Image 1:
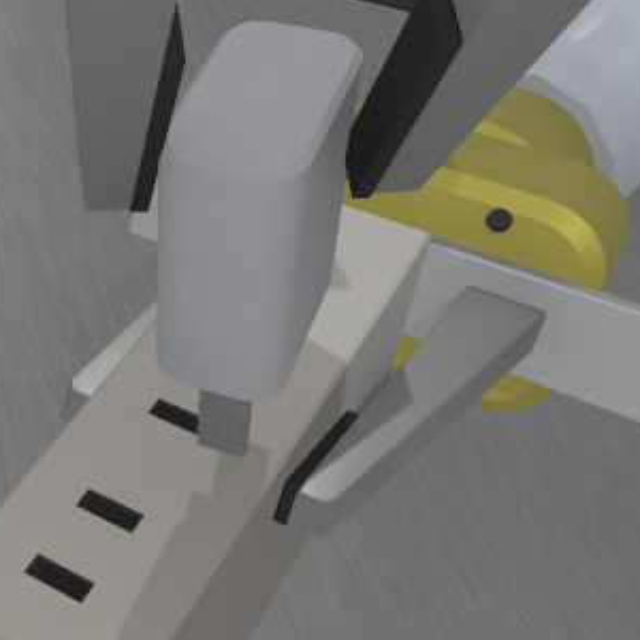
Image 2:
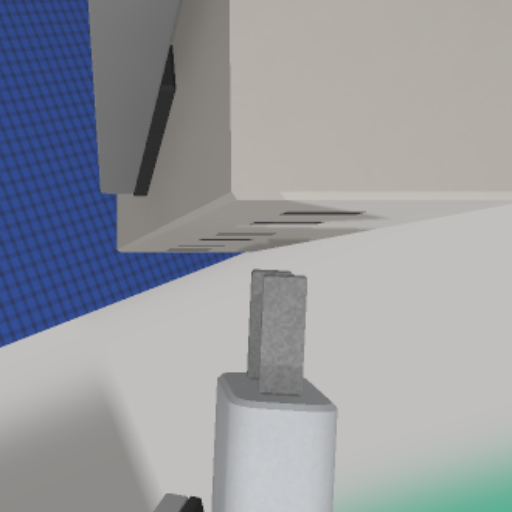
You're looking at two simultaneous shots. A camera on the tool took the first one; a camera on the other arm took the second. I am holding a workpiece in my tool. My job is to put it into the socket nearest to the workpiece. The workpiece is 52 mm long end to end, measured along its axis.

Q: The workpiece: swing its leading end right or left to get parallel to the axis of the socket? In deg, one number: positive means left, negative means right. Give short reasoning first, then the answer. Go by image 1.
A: Leading end at (238, 414)
50 mm back along its center line: (262, 107)
If it were straight, that would be at (294, 92)
The difference has a component of 30.0 px left
At about 9.73 px/mm, that's 30.0 / 9.73 = 3.1 mm
Its tail end leans asin(3.1 / 50) = 4° that way, so its leading end points right
Answer: 4

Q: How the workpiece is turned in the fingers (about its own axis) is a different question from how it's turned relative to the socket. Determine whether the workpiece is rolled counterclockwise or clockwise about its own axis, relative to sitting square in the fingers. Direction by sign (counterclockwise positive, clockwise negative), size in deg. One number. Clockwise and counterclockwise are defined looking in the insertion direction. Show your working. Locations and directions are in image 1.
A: Across its leading end, its midline runs from (215, 408) to (261, 421)
Square in the fingers, that would run from (214, 417) to (261, 412)
So it's rolled about 30° clockwise
Answer: -30

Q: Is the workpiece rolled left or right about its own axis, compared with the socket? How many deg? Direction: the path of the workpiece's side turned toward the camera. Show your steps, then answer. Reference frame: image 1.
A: Across its leading end, its midline runs from (215, 408) to (261, 421)
Matched to the socket, that would run from (216, 406) to (260, 423)
So it's rolled about 7° right
Answer: 7 degrees right

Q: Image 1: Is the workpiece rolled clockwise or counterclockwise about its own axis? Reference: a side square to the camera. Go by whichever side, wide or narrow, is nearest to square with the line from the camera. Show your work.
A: Across its leading end, its midline runs from (215, 408) to (261, 421)
Square to the camera, that would run from (214, 412) to (262, 417)
So it's rolled about 15° clockwise
Answer: Clockwise

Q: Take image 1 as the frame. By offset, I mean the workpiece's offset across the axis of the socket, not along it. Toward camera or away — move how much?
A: 8.6 mm away from the camera.

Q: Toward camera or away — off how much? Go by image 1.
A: 8.6 mm toward the camera.

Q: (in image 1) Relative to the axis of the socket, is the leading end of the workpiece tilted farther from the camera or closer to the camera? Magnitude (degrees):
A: 4 degrees farther

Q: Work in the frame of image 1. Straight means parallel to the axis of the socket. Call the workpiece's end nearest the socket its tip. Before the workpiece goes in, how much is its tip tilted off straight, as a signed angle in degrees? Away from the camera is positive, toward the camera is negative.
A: +4°
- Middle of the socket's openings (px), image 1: (200, 390)
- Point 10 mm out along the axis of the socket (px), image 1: (207, 339)
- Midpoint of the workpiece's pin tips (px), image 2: (278, 272)
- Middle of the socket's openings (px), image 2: (235, 237)
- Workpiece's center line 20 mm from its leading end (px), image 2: (272, 399)
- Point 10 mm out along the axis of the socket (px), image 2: (236, 303)
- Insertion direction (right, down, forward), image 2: [0.00, -1.00, 0.05]
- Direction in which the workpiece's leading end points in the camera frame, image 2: [0.04, -1.00, -0.03]
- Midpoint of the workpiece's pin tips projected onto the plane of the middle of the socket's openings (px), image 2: (277, 239)
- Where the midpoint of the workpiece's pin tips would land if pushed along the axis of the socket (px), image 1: (233, 440)

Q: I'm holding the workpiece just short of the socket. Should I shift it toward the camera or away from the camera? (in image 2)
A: I should shift it toward the camera.

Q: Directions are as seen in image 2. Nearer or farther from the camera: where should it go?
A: nearer

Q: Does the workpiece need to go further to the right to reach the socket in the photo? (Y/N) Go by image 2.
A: N

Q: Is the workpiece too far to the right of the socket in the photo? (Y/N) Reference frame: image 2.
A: Y
